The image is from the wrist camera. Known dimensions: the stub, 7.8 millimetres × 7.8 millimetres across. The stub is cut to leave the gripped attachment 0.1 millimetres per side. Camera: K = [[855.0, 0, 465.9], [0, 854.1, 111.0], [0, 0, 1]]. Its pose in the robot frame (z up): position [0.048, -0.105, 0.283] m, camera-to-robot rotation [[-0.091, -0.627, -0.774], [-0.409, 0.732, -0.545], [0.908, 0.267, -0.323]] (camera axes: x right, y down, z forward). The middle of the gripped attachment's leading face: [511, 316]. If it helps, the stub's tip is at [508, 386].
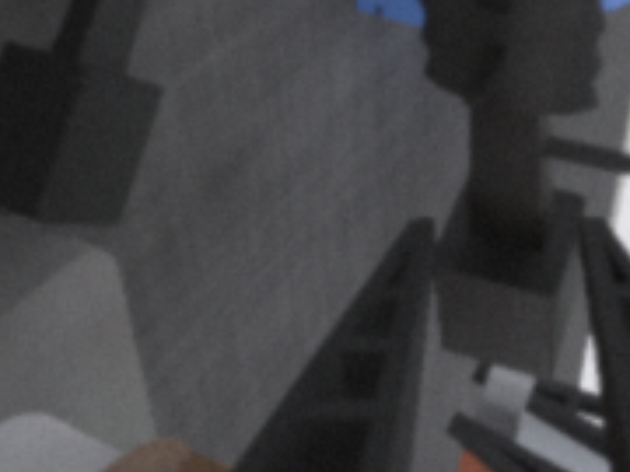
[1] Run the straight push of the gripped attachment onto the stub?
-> No. Swing the gripped attachment's tail end 8° right and 7° closer to the camera, pivoting on its leading end. Turn it 3° clockwise, as seen from its tail end. Shift the gripped attachment 2.8 mm right. Then push it straight on.
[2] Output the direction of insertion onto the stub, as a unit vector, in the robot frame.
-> [-0.99, 0.00, -0.16]
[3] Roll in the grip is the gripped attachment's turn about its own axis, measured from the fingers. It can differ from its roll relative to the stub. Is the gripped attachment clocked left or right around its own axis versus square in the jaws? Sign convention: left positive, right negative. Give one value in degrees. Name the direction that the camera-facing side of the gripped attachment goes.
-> 18
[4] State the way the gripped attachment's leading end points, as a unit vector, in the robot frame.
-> [-1.00, 0.10, -0.01]
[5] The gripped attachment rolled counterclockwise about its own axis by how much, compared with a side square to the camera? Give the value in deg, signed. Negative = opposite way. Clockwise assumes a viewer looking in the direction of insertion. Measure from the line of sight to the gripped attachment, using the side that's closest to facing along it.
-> -17
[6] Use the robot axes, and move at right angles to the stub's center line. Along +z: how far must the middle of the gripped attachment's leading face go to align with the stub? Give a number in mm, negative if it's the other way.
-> 2.7
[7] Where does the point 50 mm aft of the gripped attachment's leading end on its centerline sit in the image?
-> [509, 75]
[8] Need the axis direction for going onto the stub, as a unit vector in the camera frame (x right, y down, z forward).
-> [-0.06, 0.57, 0.82]
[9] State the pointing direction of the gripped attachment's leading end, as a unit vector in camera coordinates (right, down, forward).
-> [0.04, 0.69, 0.72]
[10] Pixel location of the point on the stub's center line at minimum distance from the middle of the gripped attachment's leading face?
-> [528, 322]
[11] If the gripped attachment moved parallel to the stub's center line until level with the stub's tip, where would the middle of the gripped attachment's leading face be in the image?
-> [493, 381]
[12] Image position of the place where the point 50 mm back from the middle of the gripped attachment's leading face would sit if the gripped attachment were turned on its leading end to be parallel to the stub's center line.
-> [561, 131]
